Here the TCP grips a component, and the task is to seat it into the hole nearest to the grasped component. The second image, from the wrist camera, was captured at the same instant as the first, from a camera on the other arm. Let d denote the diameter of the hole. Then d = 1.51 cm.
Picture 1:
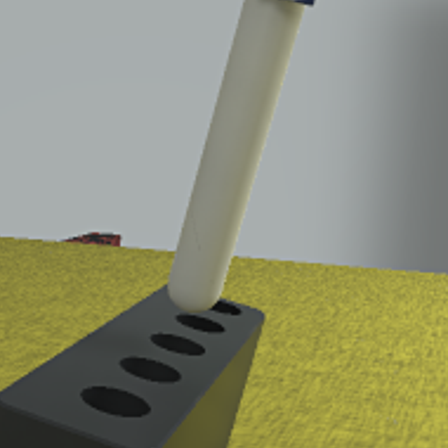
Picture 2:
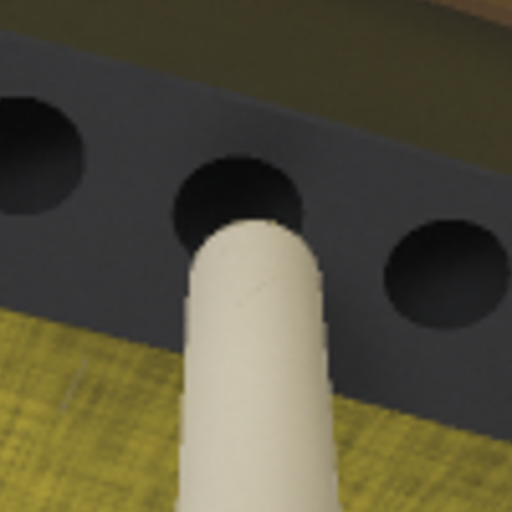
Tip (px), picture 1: [187, 310]
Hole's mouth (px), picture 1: [177, 344]
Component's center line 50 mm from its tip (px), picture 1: [242, 115]
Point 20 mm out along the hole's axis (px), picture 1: [196, 271]
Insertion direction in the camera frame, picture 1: [-0.23, 0.92, 0.32]
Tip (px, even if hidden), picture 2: [254, 256]
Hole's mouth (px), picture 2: [237, 215]
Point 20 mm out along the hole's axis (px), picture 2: [237, 301]
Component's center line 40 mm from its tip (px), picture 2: [257, 460]
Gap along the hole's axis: 10 mm
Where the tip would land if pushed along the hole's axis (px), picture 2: [253, 215]
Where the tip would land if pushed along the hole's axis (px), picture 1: [178, 346]

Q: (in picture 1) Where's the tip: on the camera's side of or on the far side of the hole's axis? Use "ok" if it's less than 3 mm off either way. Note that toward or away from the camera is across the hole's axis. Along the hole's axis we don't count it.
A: ok

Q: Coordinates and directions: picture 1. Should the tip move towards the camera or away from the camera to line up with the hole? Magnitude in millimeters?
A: Away, 2 mm
